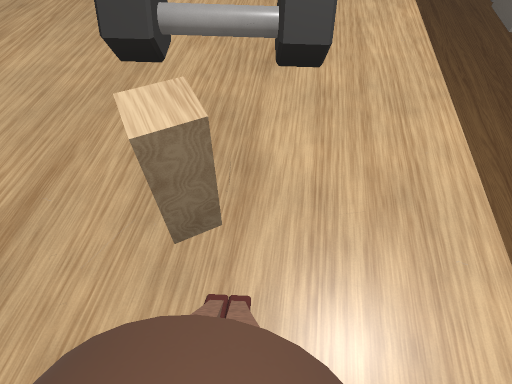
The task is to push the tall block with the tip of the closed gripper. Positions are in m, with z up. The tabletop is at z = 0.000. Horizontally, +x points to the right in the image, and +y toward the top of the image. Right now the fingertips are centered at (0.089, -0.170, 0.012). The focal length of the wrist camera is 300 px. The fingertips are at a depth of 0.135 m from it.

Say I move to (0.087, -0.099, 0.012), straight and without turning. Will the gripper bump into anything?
Yes

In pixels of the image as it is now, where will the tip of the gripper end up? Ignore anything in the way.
(232, 186)

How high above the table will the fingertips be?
0.012 m

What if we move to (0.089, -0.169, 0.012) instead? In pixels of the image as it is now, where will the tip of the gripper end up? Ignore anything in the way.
(228, 309)
